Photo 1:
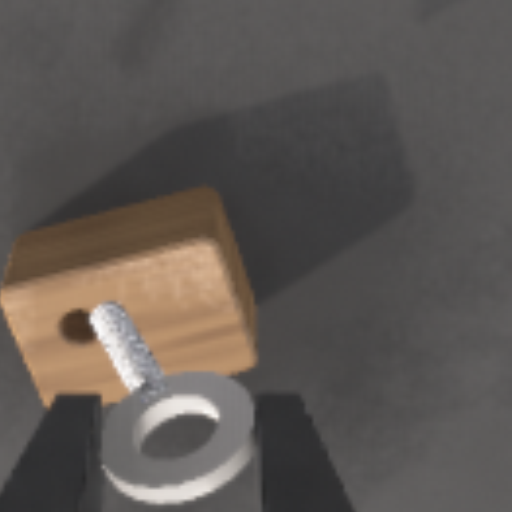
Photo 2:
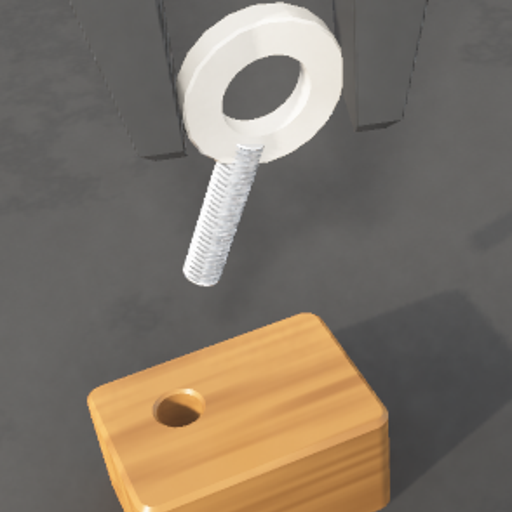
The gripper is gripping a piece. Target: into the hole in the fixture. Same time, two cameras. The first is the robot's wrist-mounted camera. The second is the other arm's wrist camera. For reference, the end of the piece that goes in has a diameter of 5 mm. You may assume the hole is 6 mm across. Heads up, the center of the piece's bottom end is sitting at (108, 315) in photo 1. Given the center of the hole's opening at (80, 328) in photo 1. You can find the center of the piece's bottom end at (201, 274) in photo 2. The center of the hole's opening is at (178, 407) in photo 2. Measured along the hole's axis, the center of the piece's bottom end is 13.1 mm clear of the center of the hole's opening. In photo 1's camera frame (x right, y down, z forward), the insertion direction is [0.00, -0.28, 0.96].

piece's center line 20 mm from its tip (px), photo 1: (156, 398)
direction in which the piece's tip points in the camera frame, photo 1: [-0.37, -0.30, 0.88]
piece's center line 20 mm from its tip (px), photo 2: (242, 146)
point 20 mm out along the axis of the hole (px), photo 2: (153, 291)
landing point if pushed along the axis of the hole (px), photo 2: (214, 347)
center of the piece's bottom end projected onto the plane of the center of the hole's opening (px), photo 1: (114, 268)
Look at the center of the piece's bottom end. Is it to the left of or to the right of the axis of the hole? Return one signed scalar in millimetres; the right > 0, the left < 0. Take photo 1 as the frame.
4
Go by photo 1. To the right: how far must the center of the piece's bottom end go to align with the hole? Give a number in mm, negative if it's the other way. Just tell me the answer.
-4
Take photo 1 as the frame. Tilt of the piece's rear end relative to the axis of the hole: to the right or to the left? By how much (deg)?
22 degrees right
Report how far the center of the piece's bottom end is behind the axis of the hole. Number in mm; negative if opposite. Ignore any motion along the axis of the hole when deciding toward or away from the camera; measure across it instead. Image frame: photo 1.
-11
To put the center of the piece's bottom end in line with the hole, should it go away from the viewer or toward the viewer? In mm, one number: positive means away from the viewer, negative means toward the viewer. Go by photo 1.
11
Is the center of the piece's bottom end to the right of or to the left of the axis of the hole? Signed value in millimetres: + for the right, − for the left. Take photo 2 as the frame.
6
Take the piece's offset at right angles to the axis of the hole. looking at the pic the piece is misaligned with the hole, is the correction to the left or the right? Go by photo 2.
to the left
